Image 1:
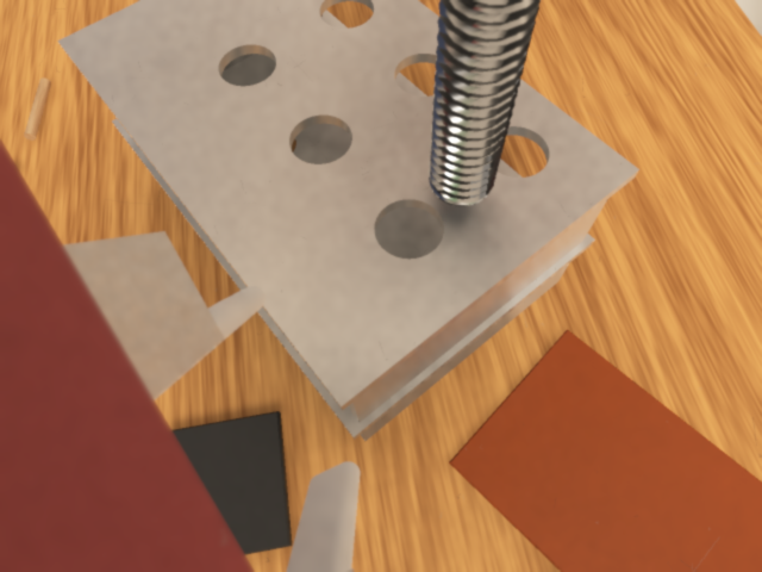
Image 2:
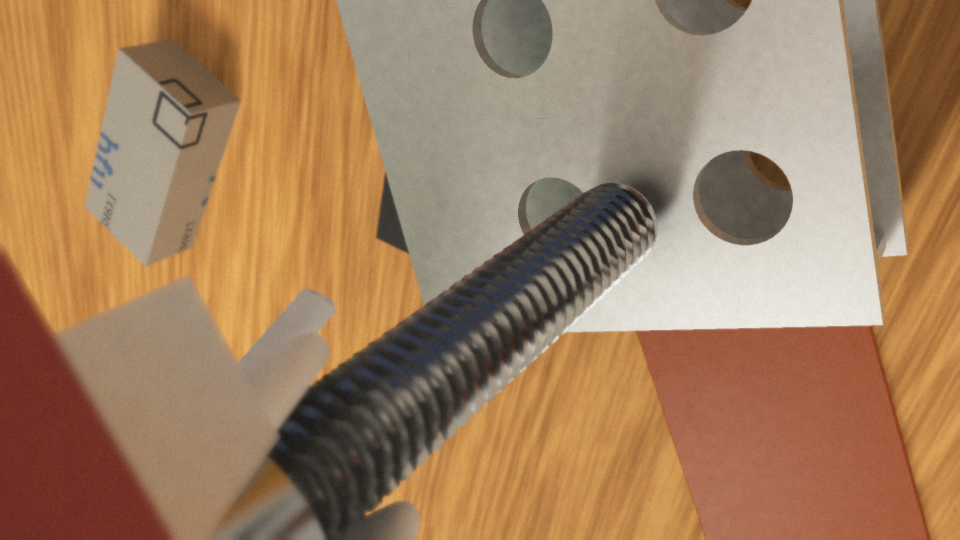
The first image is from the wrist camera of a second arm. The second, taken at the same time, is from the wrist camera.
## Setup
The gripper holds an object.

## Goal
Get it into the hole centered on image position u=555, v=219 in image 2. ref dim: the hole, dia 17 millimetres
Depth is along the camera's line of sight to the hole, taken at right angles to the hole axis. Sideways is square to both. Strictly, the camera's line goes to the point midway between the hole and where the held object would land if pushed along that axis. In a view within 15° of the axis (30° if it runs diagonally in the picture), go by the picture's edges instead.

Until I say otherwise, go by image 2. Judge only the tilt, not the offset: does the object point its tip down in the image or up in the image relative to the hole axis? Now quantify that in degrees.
0 degrees
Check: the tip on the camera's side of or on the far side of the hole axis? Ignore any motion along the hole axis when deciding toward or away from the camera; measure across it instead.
Camera's side
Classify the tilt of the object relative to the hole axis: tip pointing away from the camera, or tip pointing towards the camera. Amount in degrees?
Towards, 3 degrees
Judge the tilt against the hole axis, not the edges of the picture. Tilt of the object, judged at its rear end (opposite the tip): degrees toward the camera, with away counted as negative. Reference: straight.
-3°
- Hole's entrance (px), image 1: [409, 228]
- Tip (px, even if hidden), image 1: [460, 179]
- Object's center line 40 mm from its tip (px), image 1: [481, 47]
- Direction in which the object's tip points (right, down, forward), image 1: [0.05, 0.39, 0.92]
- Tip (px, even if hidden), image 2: [618, 222]
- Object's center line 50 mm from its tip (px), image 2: [462, 348]
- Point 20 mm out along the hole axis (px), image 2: [505, 253]
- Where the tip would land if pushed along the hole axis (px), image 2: [630, 212]
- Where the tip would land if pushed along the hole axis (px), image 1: [458, 194]
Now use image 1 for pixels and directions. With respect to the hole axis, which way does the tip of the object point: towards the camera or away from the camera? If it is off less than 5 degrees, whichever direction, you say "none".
none
